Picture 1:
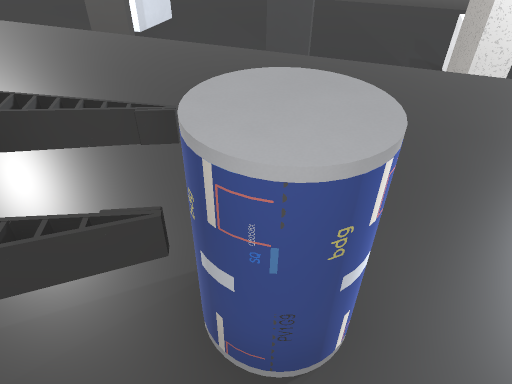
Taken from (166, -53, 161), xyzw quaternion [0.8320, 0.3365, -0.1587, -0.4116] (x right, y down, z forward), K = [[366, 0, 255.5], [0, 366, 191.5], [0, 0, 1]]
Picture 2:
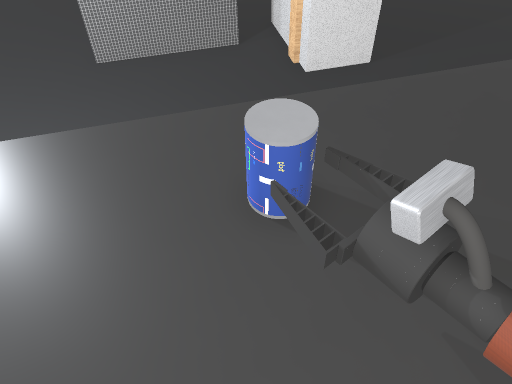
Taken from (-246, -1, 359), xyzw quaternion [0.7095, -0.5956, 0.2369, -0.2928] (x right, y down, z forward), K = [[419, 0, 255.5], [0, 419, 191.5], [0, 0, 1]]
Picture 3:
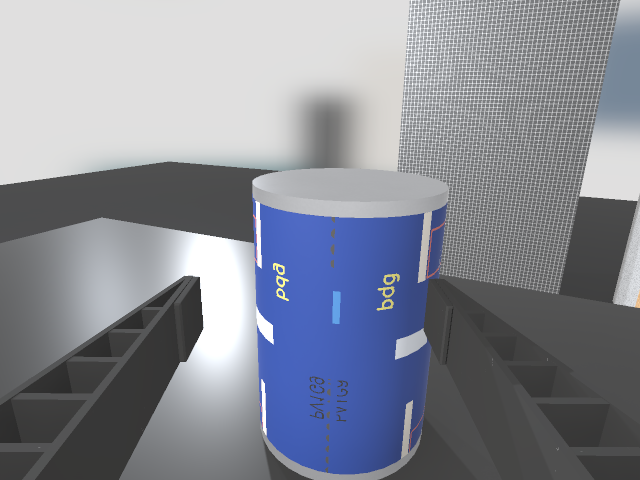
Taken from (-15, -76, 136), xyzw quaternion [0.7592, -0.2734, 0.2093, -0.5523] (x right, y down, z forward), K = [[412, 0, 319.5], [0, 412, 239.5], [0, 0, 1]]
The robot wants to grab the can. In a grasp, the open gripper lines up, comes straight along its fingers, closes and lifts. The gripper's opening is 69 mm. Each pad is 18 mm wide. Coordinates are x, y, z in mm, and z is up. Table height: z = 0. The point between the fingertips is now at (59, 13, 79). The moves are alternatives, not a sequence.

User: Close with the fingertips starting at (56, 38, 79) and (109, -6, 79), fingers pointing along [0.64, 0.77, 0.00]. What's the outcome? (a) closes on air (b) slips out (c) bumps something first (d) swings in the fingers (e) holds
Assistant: b

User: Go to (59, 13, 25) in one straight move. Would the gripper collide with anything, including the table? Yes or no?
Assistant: Yes

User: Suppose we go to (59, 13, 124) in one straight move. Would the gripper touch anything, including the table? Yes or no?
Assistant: No

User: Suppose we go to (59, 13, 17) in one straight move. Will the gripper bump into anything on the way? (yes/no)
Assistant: yes

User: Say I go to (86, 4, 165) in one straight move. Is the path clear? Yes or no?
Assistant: Yes
